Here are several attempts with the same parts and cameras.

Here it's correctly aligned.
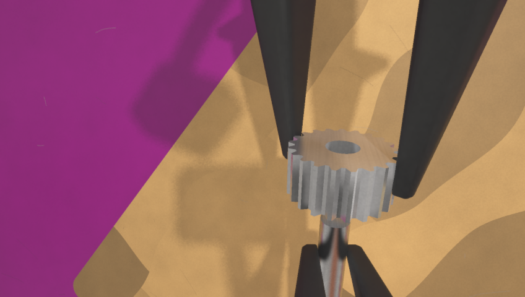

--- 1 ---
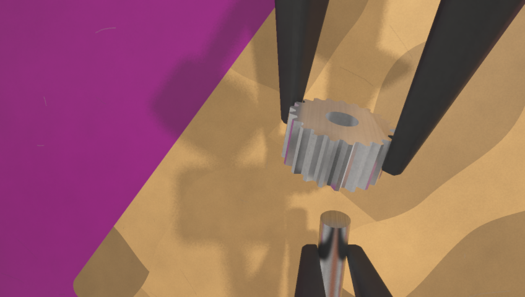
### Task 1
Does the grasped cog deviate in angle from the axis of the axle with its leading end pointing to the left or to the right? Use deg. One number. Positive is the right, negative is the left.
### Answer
-9.2
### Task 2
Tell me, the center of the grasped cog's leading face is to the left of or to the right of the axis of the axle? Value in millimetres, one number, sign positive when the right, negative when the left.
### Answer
-3.8
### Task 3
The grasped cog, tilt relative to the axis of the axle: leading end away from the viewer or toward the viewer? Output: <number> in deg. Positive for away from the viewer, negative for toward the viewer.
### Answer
5.3
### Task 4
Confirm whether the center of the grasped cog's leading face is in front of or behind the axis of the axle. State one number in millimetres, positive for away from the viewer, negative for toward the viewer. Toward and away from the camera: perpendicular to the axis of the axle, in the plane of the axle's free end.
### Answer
8.1
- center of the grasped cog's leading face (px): [330, 160]
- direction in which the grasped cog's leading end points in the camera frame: [-0.13, 0.85, 0.50]
